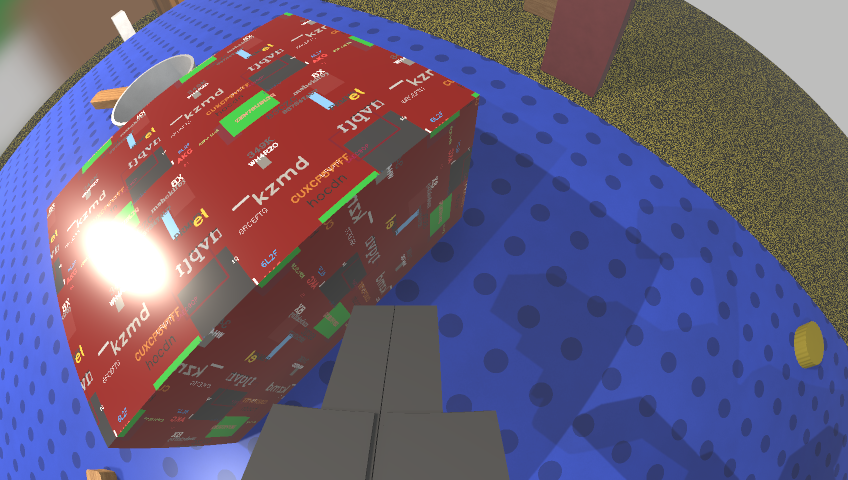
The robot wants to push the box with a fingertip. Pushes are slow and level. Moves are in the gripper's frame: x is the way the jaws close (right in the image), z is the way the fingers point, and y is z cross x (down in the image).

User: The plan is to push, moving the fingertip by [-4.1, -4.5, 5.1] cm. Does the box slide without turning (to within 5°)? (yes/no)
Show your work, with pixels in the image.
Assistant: The push goes from [396, 330] to [307, 168].
In the image, it goes mostly up.
The center of mass is at [240, 209]. Projected to the push's height, it's at [213, 175].
The push's line passes right of the center of mass.
Pushing up, right of the center of mass, turns it counterclockwise.
Answer: no

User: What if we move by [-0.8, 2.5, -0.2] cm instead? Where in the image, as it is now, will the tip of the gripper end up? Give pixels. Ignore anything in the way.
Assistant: [379, 387]

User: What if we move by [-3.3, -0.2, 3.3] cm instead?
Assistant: [323, 278]

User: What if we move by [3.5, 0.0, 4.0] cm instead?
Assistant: [486, 273]

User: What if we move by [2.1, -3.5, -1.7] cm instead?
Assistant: [472, 252]

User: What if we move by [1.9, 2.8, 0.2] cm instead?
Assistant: [452, 385]

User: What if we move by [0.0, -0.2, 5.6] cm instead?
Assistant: [405, 254]

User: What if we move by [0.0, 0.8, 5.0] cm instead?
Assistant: [405, 279]

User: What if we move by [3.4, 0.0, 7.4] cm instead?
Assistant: [472, 243]
